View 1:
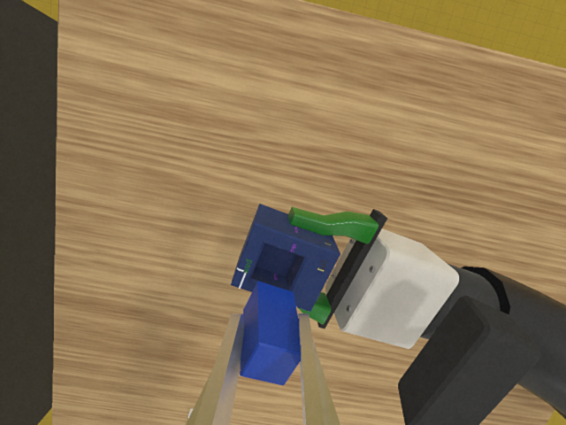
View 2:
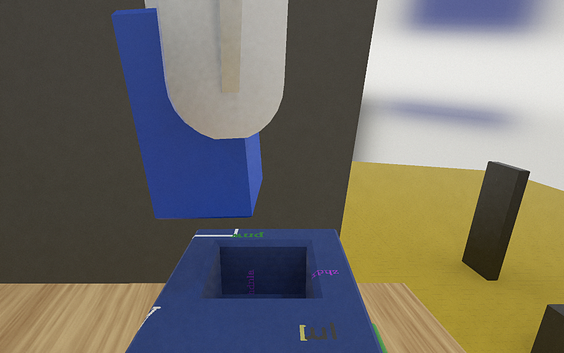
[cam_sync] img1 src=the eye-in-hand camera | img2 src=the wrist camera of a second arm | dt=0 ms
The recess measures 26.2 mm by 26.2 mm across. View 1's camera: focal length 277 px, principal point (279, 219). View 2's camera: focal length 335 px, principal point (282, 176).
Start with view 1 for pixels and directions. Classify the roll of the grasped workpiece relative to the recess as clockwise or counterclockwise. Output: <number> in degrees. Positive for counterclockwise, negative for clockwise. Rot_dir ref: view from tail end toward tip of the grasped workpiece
-3
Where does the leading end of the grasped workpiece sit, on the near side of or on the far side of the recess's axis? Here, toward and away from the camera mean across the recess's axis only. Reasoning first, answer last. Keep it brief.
View 1: tip at (268, 300), recess at (277, 269)
View 2: tip at (215, 198), recess at (260, 264)
Let g be the gap along the axis, d the offset away from view 1's camera, and s the offset to the right in view 1
s ≈ -4.4 mm
In view 1 it looks 17.5 mm out along the axis: 0.5 g + 0.87 d + 0.02 s = 17.5
In view 2 it looks 16.3 mm out along the axis: 0.87 g - 0.12 d - 0.48 s = 16.3
Solving: g = 17.7 mm, d = 10.0 mm
Answer: Far side
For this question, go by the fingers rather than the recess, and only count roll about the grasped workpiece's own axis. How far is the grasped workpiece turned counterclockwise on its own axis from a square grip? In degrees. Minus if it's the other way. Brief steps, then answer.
Across its tip, its midline runs from (251, 295) to (283, 304)
Square in the fingers, that would run from (250, 301) to (285, 298)
So it's rolled about 26° clockwise
Answer: -26
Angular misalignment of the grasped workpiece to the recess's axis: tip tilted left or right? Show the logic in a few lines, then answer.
Tip at (268, 300)
30 mm back along its center line: (270, 343)
If it were straight, that would be at (264, 339)
The difference has a component of 6.0 px right
At about 2.11 px/mm, that's 6.0 / 2.11 = 2.8 mm
Its tail end leans asin(2.8 / 30) = 5° that way, so its tip points left
Answer: Left
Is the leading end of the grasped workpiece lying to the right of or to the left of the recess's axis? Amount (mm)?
Left, 4.4 mm
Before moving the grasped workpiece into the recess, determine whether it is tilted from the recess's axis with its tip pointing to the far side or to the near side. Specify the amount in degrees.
Near side, 5°
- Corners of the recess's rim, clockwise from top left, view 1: (264, 244), (304, 258), (288, 292), (250, 279)
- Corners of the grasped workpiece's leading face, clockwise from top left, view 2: (188, 184), (259, 182), (249, 217), (160, 219)
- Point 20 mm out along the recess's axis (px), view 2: (258, 191)
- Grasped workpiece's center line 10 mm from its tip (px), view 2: (210, 161)
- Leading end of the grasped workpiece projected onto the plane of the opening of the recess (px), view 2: (218, 262)
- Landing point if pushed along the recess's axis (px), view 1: (269, 282)
